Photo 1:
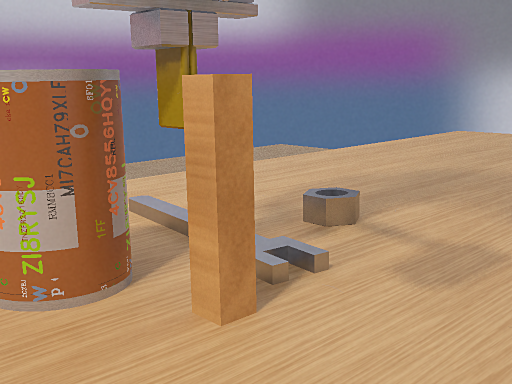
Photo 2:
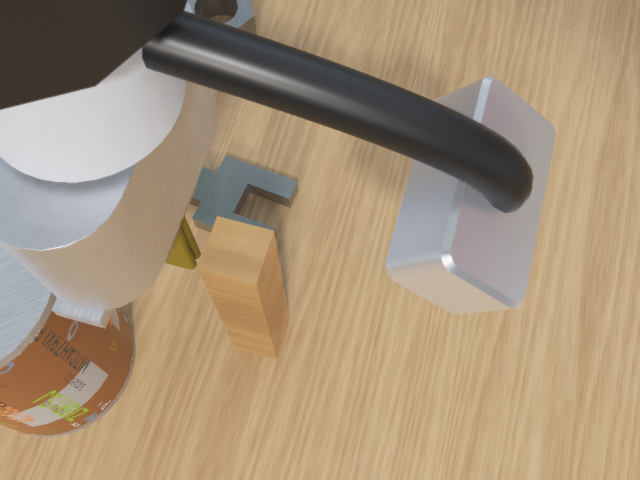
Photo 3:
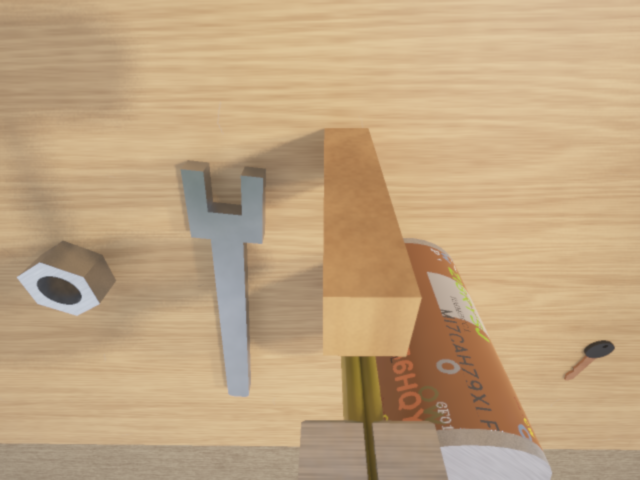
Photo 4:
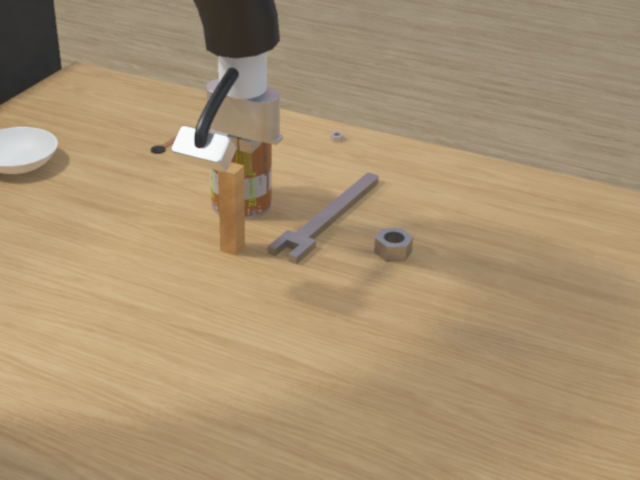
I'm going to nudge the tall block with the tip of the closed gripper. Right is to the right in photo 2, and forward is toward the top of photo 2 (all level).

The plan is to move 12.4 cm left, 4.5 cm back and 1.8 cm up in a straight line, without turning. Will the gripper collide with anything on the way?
Yes.
